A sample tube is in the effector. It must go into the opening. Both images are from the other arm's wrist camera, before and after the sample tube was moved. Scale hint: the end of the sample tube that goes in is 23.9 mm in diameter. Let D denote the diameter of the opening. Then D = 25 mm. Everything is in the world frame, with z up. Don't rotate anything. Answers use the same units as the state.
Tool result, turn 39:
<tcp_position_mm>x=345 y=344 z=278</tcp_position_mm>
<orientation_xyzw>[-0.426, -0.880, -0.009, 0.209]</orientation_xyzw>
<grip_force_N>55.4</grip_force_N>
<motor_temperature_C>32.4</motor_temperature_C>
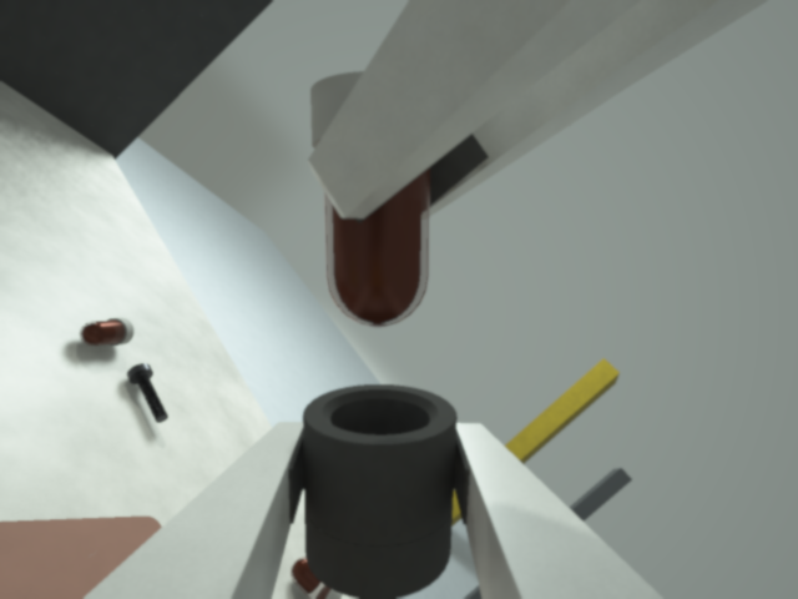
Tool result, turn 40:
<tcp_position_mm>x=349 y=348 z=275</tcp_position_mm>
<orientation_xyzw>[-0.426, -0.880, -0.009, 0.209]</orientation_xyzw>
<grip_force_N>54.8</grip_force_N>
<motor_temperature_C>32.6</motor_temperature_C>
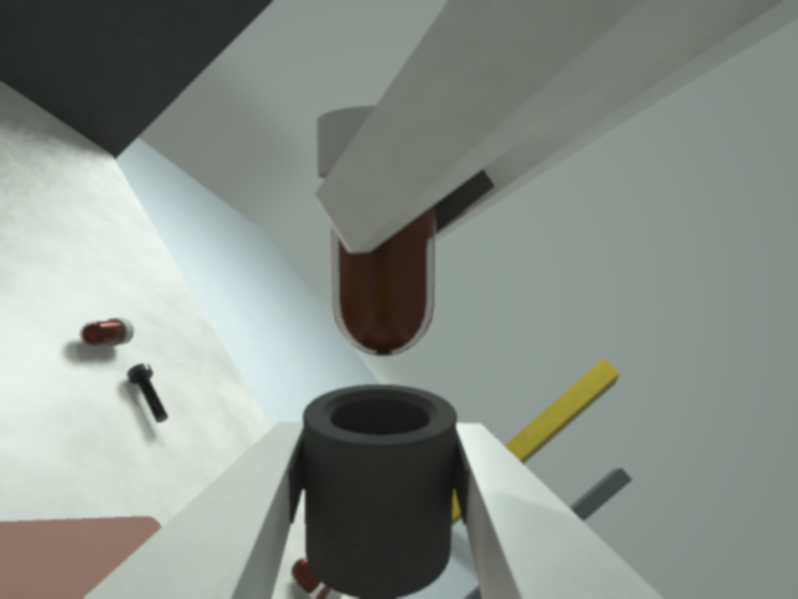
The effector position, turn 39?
x=345 y=344 z=278
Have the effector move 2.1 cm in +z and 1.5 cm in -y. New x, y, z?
x=349 y=333 z=296
